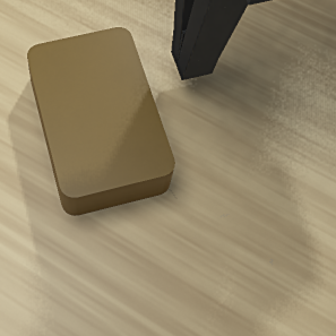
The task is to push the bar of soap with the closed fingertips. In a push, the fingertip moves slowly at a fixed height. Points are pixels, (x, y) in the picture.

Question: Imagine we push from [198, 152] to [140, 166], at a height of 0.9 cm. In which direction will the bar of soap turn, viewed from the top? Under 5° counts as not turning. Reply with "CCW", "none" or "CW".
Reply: CW

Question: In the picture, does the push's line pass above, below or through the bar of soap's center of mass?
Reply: Below it

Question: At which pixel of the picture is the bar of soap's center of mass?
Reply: [97, 117]

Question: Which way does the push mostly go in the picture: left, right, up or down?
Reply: left
